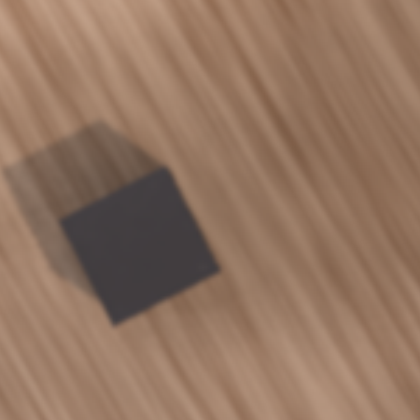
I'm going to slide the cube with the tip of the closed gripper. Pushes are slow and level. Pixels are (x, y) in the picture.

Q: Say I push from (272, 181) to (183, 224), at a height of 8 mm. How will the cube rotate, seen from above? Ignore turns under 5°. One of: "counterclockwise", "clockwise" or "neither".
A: neither
